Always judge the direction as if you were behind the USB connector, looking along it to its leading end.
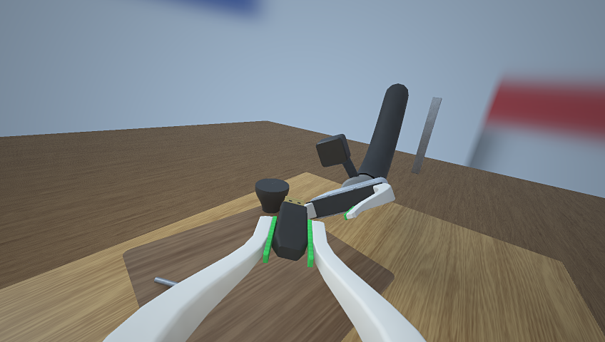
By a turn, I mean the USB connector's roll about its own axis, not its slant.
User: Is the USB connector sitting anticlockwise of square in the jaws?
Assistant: no
